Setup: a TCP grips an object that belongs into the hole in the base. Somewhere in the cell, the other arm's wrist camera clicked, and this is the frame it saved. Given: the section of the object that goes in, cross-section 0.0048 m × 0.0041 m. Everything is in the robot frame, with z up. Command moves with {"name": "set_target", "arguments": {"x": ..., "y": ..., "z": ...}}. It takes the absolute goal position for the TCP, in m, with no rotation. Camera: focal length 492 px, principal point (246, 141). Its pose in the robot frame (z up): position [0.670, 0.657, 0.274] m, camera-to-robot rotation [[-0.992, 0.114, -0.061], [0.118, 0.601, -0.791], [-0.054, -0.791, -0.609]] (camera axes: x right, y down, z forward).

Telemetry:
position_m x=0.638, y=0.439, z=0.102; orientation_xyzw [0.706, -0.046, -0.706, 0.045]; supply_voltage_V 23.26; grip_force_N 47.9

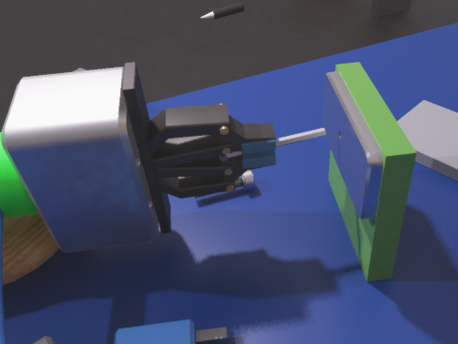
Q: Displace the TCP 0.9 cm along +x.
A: {"name": "set_target", "arguments": {"x": 0.647, "y": 0.439, "z": 0.102}}

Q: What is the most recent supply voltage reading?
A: 23.26 V
